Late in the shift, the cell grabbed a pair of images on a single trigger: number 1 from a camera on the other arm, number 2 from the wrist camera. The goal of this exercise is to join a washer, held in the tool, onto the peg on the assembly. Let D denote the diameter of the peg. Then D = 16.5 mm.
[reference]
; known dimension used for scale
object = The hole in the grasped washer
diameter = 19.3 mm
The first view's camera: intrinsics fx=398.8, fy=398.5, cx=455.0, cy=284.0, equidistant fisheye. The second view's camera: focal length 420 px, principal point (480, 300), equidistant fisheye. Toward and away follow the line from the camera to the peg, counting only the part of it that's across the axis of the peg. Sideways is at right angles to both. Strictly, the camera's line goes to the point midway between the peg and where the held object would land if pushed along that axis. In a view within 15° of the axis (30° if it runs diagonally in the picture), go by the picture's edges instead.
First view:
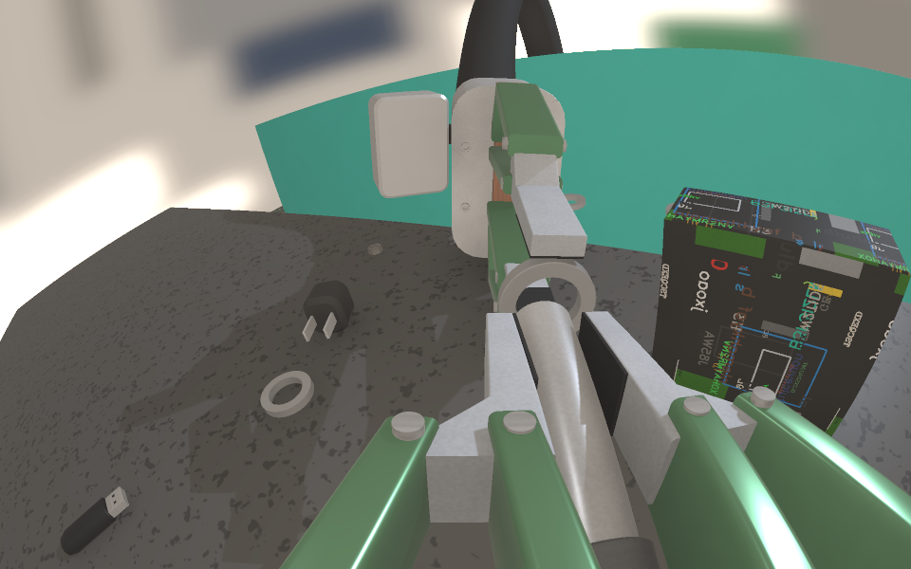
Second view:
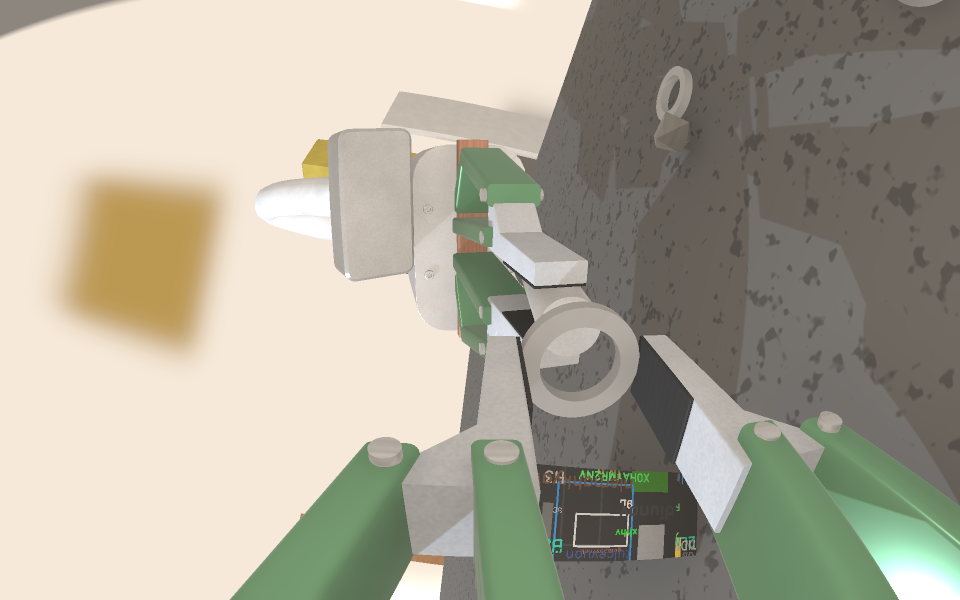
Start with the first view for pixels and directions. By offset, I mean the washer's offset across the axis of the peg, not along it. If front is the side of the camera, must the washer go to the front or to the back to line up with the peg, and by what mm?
To the front, 1.7 mm.

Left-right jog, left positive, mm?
3.7 mm

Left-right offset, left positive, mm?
-3.7 mm

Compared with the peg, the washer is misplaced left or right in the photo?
Right
